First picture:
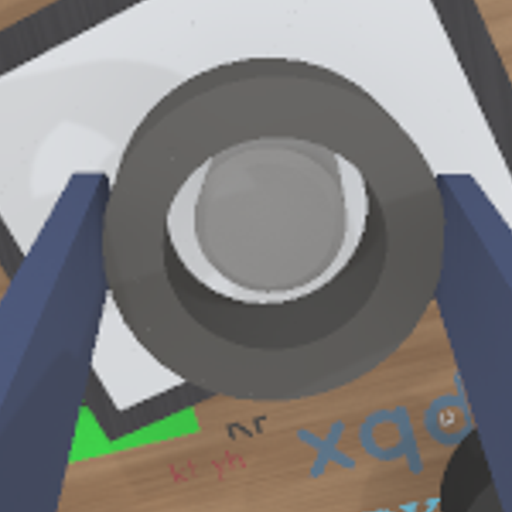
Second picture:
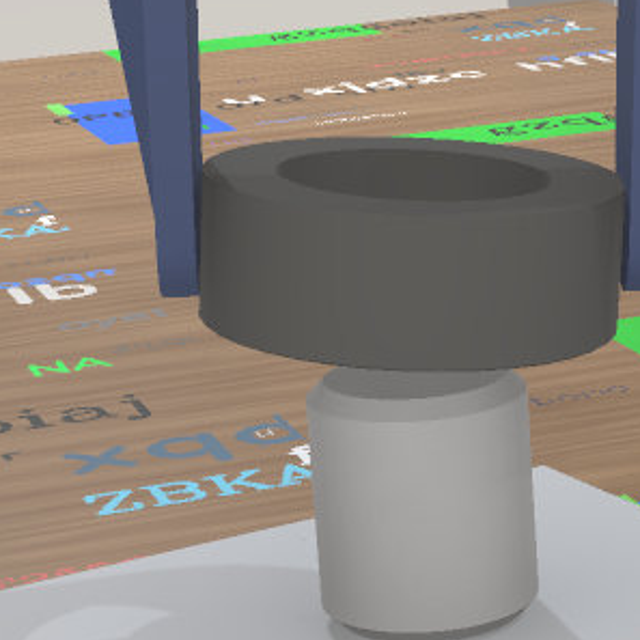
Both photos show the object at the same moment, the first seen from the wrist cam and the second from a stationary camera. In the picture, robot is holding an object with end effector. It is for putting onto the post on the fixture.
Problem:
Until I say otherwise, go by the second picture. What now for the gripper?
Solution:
Tilt the object's tail end 6 degrees left, pivoting on its leading end. Shift the object 4.3 mm to the near side. Then push it straight on.
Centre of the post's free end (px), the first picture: x=269, y=225
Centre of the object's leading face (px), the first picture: x=266, y=210
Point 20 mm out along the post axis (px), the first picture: x=265, y=271
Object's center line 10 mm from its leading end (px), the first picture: x=271, y=231
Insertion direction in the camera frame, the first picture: [0.05, -0.28, 0.96]
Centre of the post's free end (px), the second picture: x=415, y=374
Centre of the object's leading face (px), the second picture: x=408, y=319
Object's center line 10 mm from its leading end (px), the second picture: x=412, y=232
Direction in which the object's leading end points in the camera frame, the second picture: [-0.05, 0.97, 0.22]
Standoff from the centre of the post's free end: 5.3 mm
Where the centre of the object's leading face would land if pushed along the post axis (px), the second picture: x=411, y=364
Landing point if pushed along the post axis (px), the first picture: x=267, y=200
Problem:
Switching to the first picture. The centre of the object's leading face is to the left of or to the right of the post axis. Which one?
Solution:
Left
